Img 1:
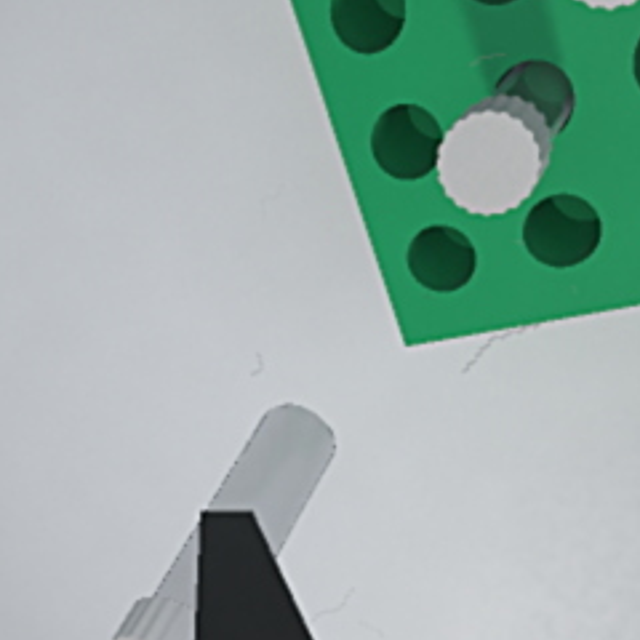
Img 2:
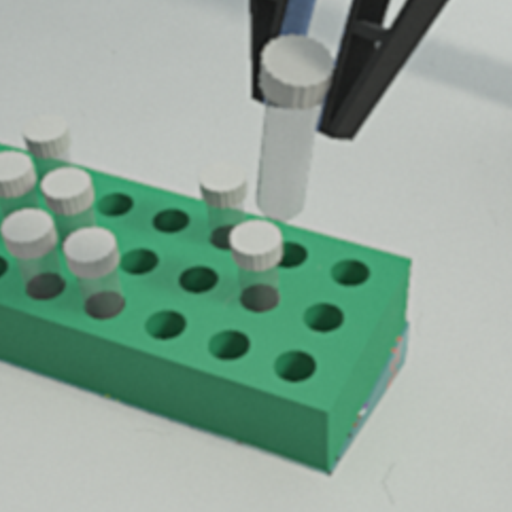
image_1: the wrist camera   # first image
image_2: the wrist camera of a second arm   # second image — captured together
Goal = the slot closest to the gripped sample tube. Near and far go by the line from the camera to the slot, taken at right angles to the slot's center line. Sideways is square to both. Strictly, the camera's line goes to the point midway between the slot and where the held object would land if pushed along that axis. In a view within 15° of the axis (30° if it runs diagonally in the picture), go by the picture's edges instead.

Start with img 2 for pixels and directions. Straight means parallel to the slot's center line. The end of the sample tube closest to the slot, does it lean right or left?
It leans left.

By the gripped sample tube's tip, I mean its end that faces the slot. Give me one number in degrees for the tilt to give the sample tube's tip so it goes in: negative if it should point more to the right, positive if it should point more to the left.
-6.8°

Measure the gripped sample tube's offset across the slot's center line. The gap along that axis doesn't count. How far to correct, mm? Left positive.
-2.1 mm

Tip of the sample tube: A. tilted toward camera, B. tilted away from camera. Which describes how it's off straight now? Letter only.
B

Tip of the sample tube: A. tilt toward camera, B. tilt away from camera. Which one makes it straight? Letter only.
A
